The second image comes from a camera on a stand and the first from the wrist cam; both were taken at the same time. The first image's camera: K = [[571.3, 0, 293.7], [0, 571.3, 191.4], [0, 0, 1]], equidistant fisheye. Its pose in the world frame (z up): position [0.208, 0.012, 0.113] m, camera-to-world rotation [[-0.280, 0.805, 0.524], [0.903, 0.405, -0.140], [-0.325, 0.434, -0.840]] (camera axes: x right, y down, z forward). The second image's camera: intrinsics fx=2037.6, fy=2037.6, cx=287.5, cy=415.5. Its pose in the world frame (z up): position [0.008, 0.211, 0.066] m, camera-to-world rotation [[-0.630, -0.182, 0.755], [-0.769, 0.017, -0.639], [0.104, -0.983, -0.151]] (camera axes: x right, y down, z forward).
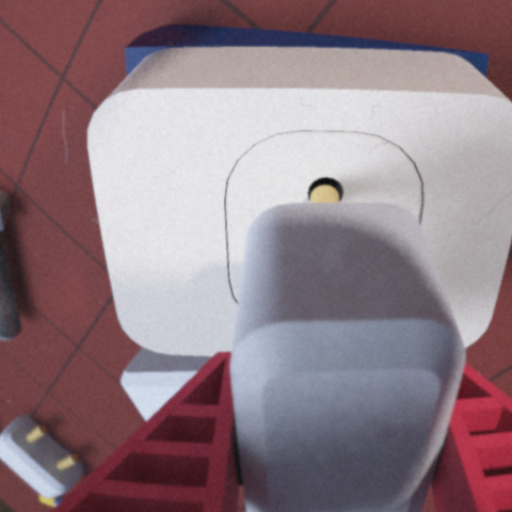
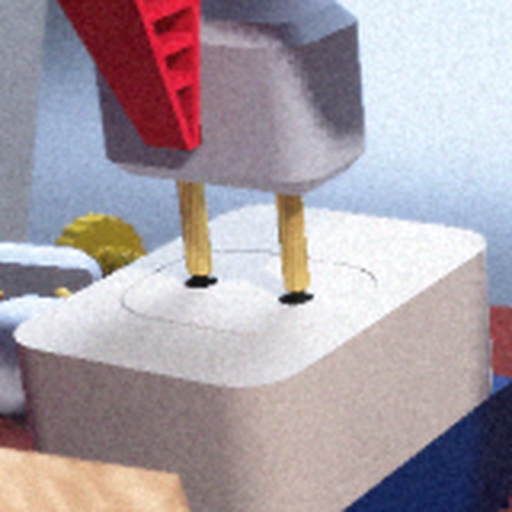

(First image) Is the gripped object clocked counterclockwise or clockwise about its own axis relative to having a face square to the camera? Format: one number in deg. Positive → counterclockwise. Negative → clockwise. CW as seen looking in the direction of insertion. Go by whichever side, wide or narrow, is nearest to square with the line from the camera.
-6
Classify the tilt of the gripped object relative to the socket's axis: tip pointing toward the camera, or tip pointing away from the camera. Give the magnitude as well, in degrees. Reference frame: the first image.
0°
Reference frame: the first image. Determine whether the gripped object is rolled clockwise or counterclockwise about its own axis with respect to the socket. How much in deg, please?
counterclockwise, 1°
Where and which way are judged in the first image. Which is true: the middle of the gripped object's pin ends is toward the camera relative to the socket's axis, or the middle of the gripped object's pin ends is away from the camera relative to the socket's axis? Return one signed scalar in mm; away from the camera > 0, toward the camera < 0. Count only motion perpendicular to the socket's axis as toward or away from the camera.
0
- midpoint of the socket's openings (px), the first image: (323, 243)
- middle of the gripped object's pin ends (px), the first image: (323, 248)
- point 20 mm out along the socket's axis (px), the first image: (330, 323)
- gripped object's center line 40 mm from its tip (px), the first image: (339, 449)
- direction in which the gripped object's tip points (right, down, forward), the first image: [-0.01, -0.46, 0.89]
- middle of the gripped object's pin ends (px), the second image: (248, 281)
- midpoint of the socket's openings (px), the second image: (247, 290)
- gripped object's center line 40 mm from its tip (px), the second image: (222, 36)
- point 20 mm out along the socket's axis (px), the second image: (235, 171)
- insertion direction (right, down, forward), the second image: [0.09, 0.91, 0.42]
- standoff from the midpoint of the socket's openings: 2 mm
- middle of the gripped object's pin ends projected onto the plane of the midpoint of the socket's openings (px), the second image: (249, 290)
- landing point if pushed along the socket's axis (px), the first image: (322, 242)
